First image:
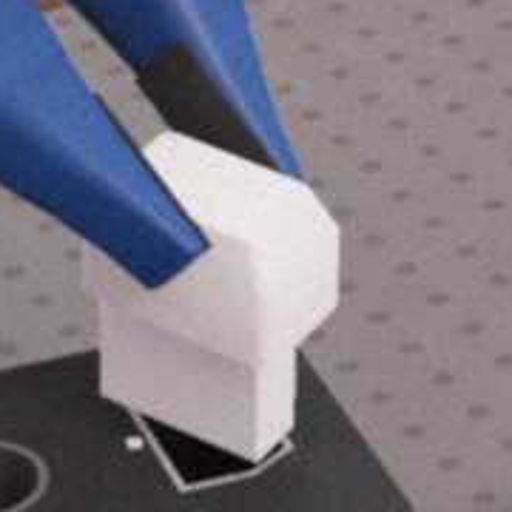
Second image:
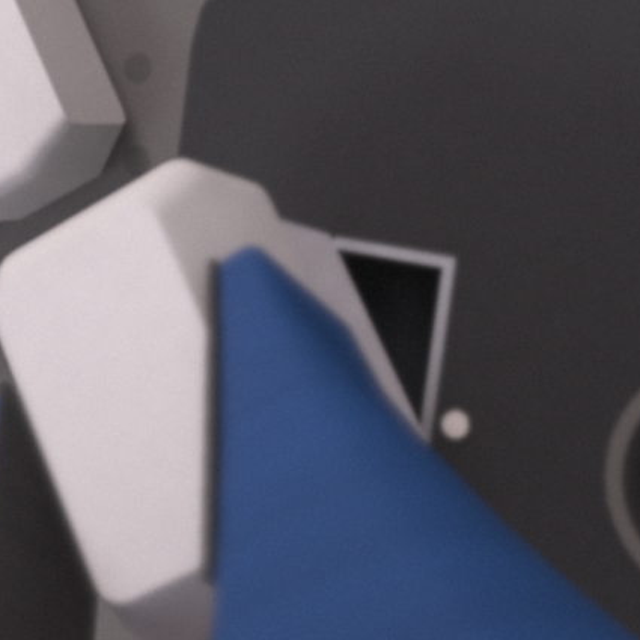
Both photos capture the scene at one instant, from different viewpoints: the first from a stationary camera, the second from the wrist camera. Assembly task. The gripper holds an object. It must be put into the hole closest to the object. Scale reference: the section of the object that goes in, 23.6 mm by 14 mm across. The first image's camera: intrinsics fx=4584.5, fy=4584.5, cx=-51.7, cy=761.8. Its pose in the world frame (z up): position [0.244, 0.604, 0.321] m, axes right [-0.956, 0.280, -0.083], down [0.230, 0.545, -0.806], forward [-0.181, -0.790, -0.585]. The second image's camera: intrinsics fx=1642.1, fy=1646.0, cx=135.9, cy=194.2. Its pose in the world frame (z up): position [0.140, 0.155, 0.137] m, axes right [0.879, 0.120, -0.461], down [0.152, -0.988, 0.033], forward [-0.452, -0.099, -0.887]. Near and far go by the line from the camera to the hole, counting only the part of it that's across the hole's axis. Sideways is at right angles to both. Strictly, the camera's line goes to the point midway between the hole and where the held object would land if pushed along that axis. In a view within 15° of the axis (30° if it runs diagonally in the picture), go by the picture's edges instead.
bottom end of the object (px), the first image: (208, 399)
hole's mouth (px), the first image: (209, 427)
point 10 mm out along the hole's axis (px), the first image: (205, 359)
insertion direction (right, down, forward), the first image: [0.08, 0.81, 0.59]
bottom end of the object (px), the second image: (316, 406)
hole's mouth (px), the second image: (336, 397)
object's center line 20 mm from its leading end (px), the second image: (217, 403)
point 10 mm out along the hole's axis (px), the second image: (290, 416)
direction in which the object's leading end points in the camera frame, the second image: [0.44, 0.12, 0.89]
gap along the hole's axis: 4.0 mm
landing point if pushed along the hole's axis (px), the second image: (334, 399)
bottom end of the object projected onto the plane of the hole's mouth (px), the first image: (210, 425)
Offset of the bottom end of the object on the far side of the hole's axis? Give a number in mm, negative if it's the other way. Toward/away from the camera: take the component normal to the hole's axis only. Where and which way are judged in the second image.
0.3
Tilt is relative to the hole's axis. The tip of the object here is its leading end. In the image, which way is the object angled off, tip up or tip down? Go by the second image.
Tip down
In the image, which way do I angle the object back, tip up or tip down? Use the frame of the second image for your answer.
Tip up
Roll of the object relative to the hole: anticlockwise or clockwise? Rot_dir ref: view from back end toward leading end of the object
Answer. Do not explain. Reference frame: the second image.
anticlockwise
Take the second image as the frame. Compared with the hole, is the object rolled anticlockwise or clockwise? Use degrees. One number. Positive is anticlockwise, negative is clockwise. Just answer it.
37
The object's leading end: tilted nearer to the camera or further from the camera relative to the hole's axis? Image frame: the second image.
further
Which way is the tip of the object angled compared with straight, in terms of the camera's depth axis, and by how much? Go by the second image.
Away from the camera, 5°
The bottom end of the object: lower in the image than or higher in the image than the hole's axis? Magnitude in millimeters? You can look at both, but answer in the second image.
lower, 0.1 mm
